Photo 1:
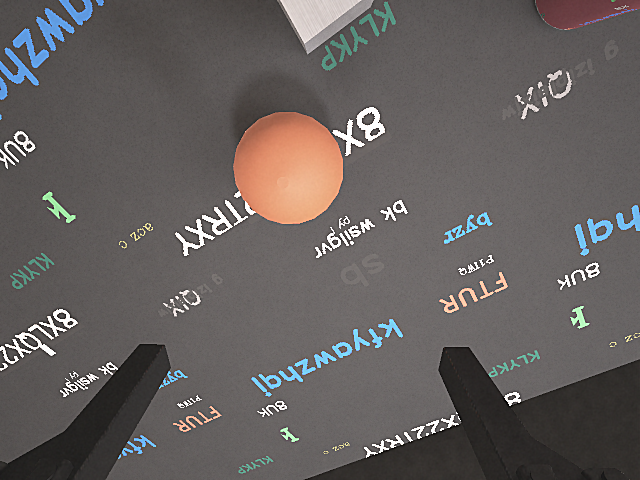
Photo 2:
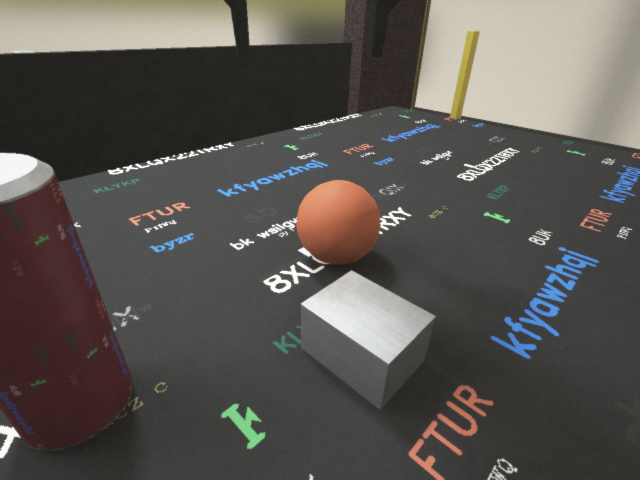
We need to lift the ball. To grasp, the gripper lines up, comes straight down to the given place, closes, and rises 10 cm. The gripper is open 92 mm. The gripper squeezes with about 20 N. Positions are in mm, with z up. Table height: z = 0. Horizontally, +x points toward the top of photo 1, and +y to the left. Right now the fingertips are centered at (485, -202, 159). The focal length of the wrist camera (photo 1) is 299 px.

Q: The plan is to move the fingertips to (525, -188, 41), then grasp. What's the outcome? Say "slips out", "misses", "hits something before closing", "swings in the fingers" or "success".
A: success
